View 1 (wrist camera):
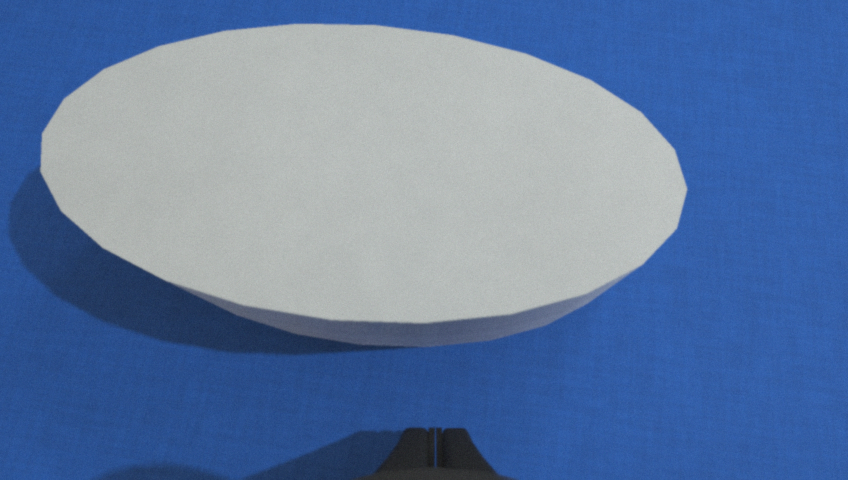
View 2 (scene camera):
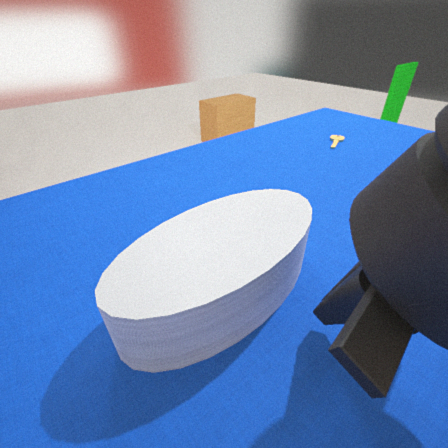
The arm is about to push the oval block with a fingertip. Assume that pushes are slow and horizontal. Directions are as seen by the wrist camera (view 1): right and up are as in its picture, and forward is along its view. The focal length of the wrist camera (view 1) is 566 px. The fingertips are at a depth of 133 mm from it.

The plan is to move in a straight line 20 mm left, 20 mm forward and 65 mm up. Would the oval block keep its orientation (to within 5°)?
Yes.
